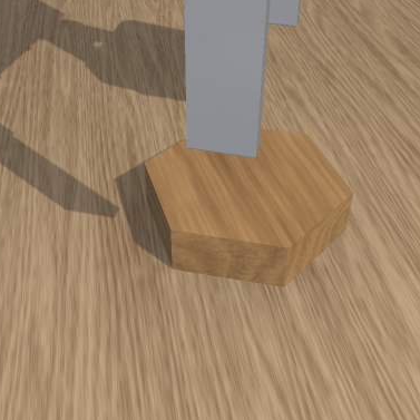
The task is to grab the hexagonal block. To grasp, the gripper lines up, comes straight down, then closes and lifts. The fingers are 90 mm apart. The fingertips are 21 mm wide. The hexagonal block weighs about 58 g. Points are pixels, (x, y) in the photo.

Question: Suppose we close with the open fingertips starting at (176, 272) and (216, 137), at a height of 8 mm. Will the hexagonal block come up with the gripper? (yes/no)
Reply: yes
